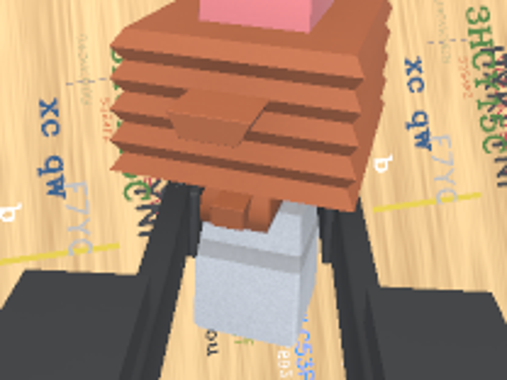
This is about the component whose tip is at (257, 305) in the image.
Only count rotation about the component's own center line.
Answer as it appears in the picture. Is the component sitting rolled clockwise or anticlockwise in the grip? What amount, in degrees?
14° clockwise

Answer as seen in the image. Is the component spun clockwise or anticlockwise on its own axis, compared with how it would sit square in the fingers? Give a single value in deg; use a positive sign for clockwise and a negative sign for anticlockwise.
14

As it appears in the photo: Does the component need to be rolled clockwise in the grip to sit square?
No
